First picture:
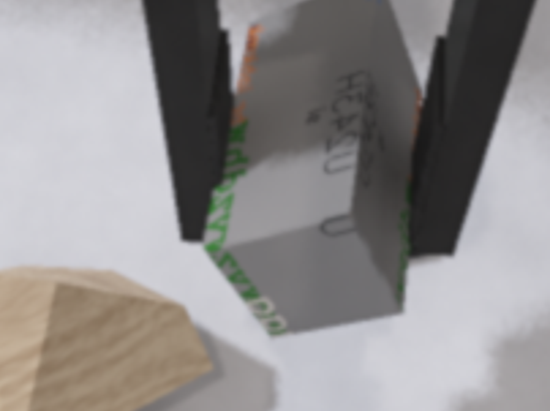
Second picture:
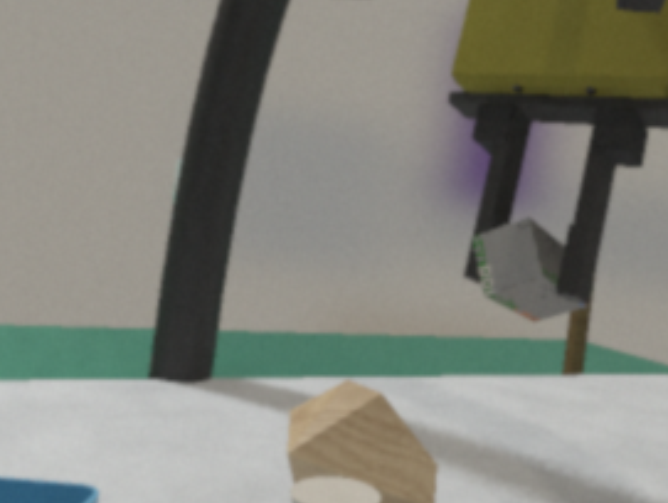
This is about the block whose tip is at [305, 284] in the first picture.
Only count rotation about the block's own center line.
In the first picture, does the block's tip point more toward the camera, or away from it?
Toward
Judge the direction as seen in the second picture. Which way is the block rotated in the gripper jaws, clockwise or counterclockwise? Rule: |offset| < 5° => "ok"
Counterclockwise
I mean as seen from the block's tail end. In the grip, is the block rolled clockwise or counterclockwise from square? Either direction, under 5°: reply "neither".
Clockwise
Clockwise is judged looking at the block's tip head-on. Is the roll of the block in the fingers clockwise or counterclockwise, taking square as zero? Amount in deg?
Counterclockwise, 26°
